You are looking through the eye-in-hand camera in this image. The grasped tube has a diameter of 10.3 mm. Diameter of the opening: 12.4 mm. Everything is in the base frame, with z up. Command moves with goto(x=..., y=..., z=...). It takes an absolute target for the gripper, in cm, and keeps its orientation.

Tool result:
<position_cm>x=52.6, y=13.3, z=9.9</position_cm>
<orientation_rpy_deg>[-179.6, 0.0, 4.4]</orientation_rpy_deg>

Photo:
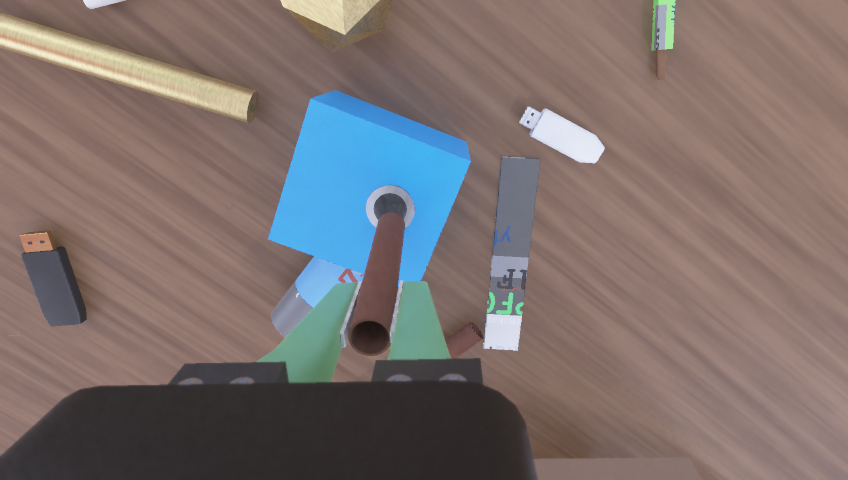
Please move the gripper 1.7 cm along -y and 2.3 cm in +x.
goto(x=54.9, y=11.6, z=9.9)

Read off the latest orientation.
[-179.6, 0.0, 4.4]
